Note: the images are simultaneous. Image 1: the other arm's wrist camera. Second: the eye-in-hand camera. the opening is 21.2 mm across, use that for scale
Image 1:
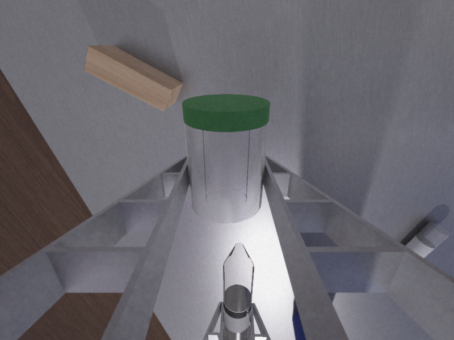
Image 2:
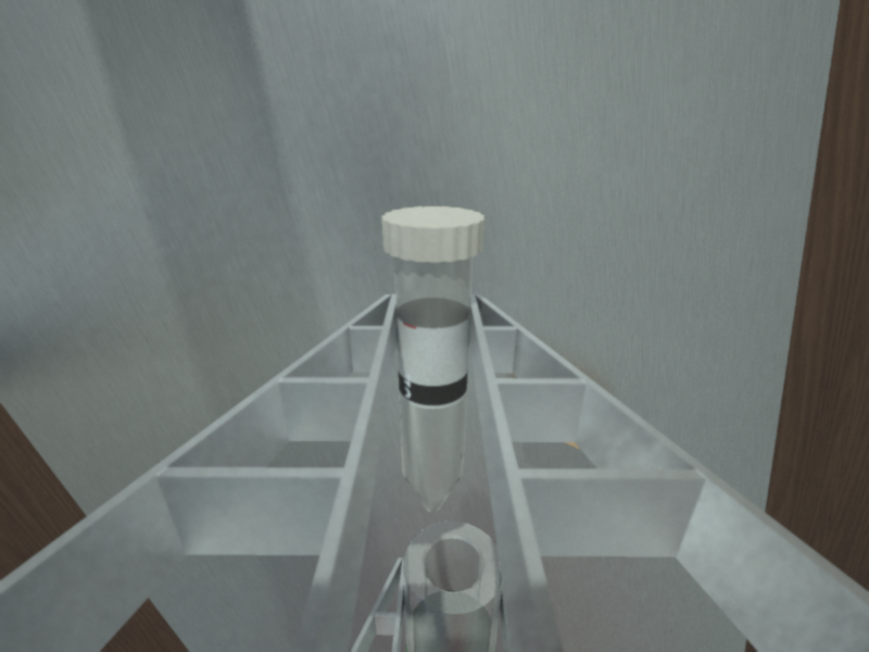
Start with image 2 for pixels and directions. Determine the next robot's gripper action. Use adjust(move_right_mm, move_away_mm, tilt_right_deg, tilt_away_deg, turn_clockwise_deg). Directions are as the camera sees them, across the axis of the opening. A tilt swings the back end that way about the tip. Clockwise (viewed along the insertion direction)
adjust(7.5, 2.5, 0, 1, 0)
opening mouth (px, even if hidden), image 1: (226, 200)
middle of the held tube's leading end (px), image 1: (239, 245)
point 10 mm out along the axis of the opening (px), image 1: (226, 215)
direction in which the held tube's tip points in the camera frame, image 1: [0.00, -0.89, -0.45]
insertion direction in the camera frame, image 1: [0.00, -0.88, -0.47]
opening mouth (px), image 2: (453, 561)
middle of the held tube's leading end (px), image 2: (432, 506)
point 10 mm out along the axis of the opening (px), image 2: (453, 542)
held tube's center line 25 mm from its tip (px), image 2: (432, 448)
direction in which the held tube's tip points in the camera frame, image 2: [0.00, 0.90, 0.44]
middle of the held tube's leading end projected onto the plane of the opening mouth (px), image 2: (432, 567)
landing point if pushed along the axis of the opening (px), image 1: (240, 203)
